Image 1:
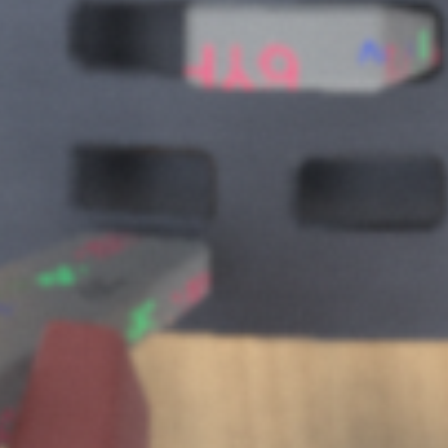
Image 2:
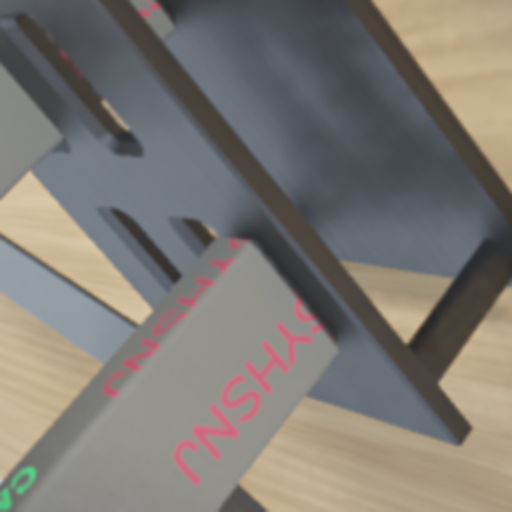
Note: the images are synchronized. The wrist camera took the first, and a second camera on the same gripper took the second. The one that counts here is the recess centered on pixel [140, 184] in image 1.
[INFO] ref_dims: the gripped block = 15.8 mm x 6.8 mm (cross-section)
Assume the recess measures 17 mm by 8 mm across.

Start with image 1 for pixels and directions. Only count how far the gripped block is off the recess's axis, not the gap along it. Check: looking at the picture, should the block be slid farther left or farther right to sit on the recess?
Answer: Farther left
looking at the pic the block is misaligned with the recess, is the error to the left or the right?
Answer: to the right
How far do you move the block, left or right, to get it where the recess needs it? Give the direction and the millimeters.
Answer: 0.8 mm left
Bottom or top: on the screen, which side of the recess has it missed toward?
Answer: bottom
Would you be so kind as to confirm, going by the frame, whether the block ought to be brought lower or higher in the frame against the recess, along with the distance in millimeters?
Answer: Higher, 10.0 mm
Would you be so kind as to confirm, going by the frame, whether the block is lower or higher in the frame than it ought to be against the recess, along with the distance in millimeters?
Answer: Lower, 10.0 mm
